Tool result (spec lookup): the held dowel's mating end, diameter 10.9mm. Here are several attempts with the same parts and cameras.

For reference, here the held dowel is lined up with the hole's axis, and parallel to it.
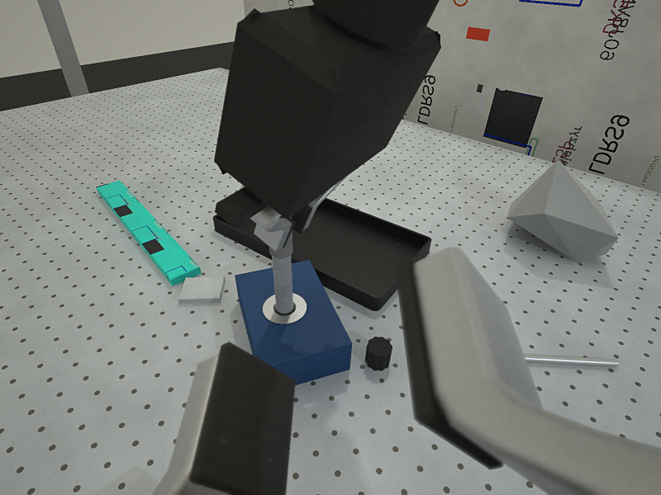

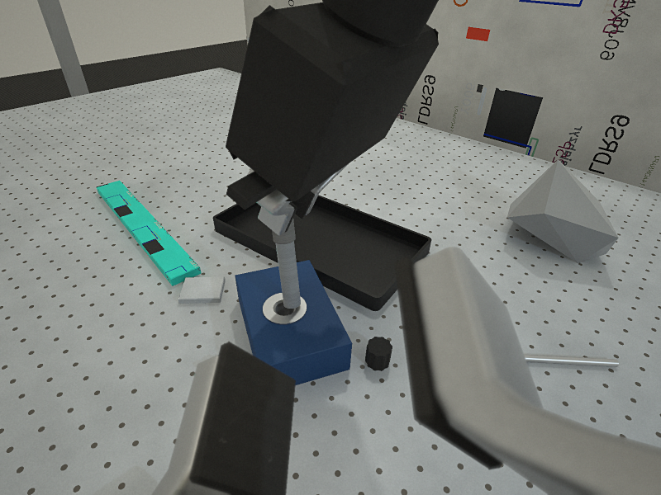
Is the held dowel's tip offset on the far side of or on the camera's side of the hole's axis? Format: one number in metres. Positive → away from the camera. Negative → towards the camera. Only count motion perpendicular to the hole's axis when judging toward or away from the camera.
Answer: 0.0007
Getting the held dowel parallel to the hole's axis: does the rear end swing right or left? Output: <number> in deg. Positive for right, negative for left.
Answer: 3.6
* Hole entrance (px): (284, 307)
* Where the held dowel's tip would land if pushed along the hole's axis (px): (292, 306)
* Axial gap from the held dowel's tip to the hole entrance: 0.0020 m

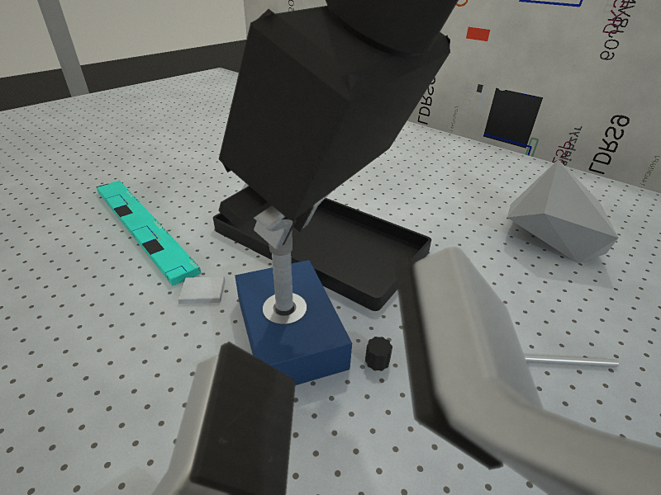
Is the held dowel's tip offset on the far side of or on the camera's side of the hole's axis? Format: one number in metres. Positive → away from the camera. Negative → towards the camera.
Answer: 0.0005
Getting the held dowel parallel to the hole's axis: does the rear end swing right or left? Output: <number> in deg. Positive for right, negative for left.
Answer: 0.0
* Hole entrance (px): (284, 307)
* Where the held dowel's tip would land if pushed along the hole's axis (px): (284, 306)
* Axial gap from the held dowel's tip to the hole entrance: 0.0018 m

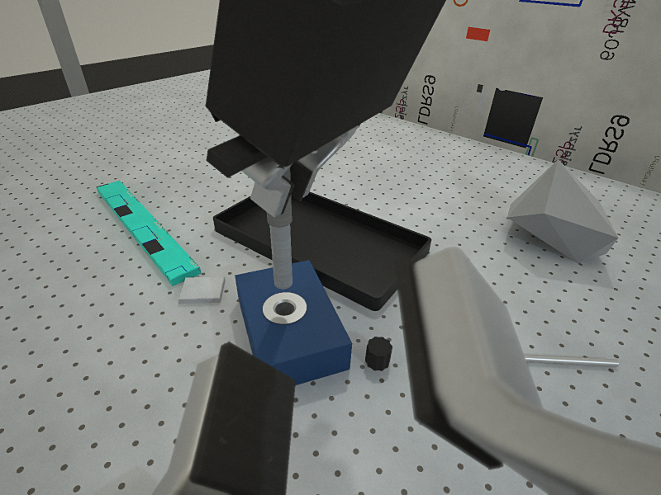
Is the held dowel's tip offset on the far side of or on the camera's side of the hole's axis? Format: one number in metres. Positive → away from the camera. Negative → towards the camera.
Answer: -0.0004
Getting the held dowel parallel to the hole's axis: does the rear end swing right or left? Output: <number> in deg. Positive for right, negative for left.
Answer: 0.0
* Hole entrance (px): (284, 307)
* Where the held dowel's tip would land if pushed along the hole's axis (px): (284, 307)
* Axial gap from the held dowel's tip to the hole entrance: 0.0212 m

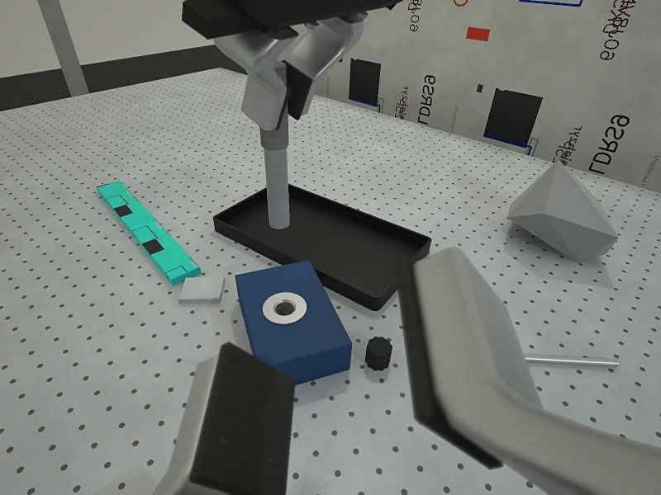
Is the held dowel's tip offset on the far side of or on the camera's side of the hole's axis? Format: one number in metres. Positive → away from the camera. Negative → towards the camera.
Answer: 0.0000
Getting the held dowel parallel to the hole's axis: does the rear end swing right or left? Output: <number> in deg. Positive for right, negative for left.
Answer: -0.1
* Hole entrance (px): (284, 307)
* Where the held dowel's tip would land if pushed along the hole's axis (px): (284, 307)
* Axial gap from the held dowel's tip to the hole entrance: 0.0639 m

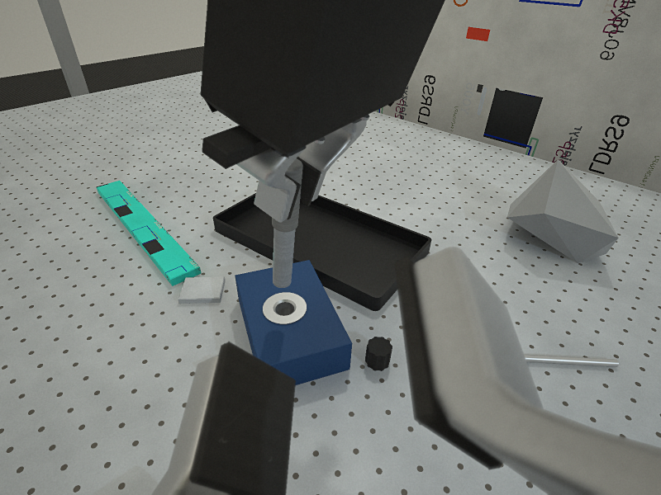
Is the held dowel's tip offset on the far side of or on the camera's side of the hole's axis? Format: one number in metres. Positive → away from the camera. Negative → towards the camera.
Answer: -0.0053
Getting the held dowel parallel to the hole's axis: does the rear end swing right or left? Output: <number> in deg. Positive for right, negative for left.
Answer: -4.3
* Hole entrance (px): (284, 307)
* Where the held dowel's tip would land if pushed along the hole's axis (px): (283, 313)
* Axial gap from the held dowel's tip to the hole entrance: 0.0272 m

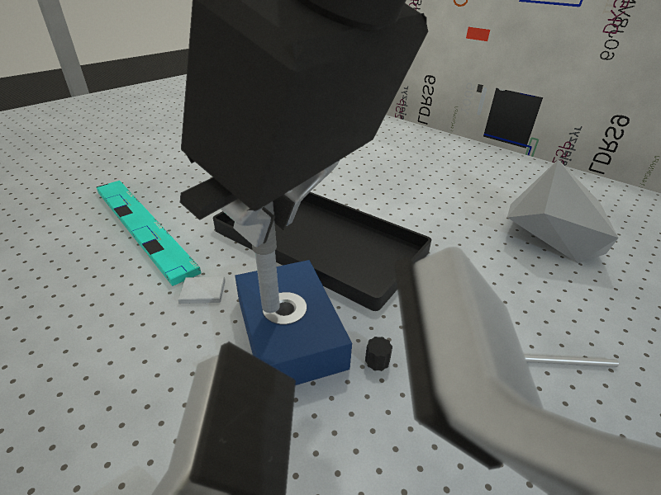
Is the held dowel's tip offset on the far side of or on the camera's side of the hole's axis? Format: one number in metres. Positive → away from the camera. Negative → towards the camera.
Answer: -0.0053
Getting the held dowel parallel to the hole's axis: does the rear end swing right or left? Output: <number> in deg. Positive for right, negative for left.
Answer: 0.7
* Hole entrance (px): (284, 307)
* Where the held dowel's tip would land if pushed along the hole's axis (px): (271, 314)
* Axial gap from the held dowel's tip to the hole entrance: 0.0072 m

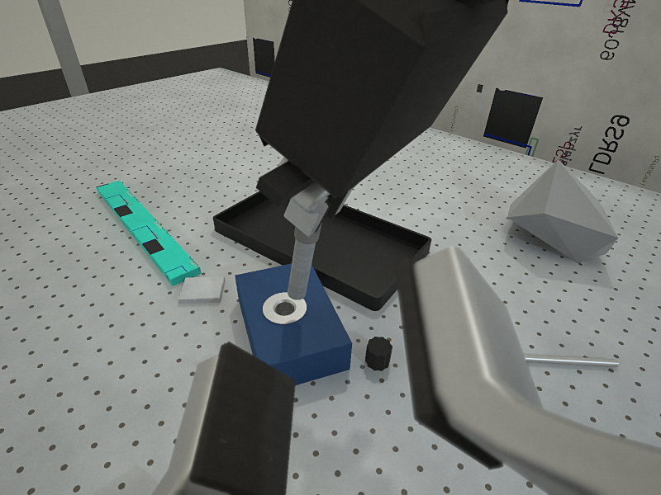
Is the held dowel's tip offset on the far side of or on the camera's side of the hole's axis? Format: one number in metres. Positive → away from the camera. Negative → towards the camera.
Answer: -0.0060
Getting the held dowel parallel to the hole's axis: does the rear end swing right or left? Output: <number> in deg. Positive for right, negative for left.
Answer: -8.0
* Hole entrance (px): (284, 307)
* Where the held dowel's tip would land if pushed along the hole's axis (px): (297, 313)
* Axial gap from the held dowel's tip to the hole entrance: 0.0174 m
